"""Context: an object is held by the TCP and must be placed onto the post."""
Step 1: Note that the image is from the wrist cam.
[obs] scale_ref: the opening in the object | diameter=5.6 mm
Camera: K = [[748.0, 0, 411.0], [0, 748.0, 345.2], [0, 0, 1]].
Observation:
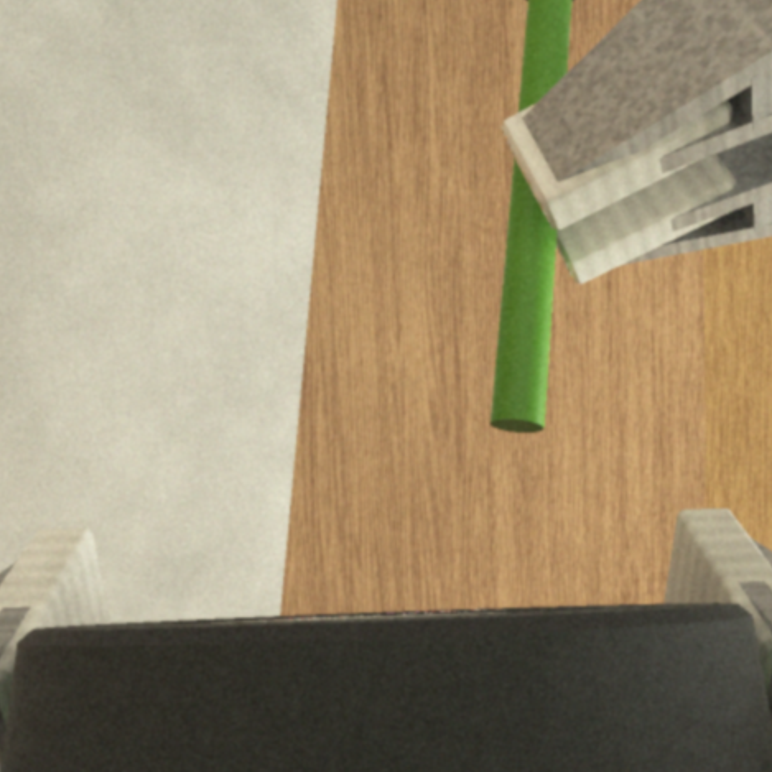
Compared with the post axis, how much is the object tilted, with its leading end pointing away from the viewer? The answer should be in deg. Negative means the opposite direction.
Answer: -1
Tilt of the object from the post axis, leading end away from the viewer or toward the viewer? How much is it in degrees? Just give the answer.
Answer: toward, 1 deg
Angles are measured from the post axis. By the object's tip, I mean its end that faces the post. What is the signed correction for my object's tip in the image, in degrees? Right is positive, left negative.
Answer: 9°
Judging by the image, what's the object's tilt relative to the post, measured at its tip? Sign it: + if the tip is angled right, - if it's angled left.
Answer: -9°
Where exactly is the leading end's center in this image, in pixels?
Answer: (391, 614)
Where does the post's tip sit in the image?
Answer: (517, 426)
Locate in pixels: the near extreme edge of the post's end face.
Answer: (519, 419)
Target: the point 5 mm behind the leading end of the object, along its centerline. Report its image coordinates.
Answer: (392, 679)
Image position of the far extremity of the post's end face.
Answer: (514, 432)
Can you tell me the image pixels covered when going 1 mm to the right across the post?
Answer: 10.9
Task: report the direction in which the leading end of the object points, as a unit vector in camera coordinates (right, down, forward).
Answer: [-0.03, -0.94, 0.33]
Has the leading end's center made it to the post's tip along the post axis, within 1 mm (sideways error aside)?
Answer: no
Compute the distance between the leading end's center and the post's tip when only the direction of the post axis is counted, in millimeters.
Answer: 17.6 mm
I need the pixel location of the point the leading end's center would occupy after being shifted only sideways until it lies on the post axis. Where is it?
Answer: (501, 628)
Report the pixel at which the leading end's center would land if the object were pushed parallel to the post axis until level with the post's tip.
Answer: (416, 411)
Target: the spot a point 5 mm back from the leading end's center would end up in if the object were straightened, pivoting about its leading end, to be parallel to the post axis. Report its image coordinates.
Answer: (383, 678)
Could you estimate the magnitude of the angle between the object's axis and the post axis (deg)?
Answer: 9 deg
